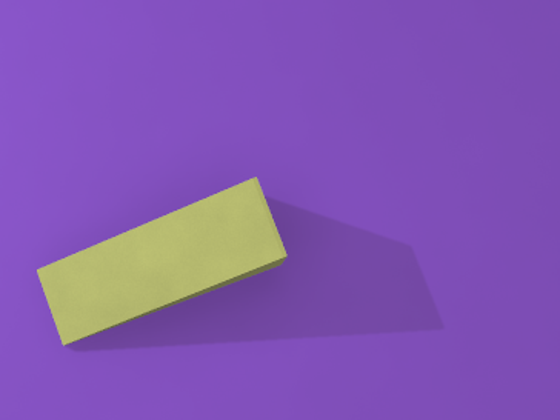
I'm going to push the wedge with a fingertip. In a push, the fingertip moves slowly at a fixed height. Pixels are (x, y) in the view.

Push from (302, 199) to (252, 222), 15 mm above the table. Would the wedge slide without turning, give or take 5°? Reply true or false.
true
